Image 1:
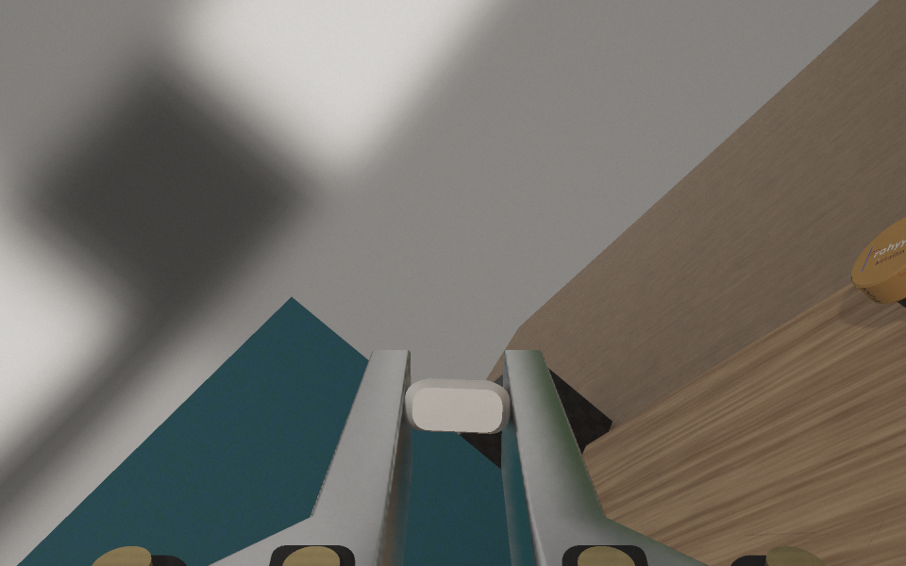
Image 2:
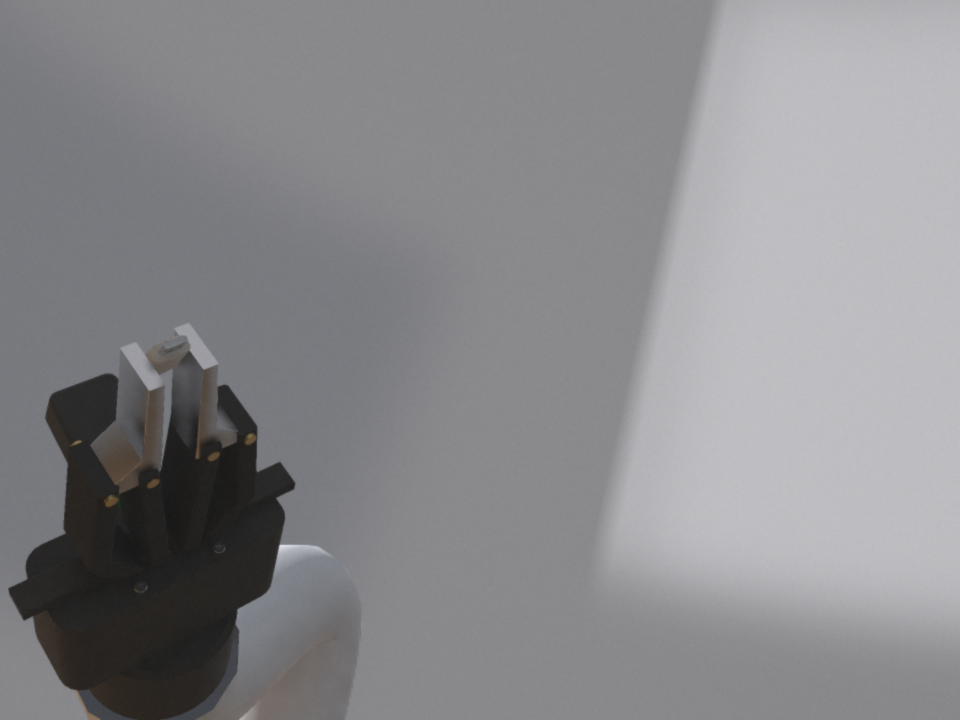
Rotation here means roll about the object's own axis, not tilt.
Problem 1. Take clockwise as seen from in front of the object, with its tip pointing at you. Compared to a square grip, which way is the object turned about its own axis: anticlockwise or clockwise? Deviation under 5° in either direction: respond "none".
none

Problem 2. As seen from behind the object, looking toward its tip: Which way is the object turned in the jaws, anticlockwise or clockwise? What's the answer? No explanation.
clockwise
